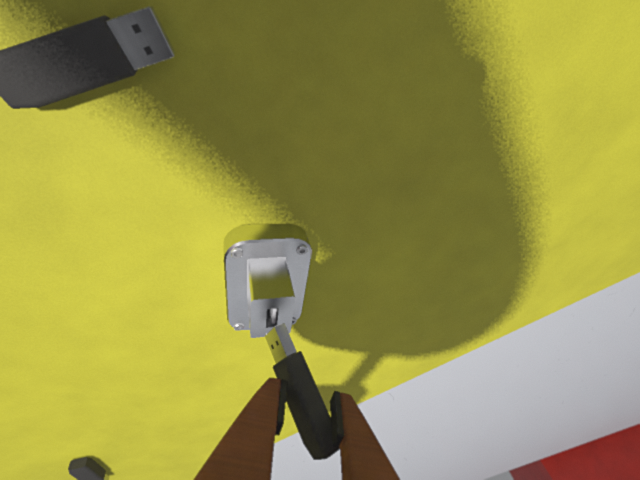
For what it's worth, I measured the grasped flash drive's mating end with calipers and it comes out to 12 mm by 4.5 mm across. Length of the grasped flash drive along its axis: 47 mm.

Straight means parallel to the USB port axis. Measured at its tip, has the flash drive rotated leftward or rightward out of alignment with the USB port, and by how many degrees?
Leftward, 14°
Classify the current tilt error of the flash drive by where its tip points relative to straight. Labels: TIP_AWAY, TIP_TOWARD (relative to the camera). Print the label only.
TIP_TOWARD
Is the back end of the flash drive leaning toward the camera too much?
No
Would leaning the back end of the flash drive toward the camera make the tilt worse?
No
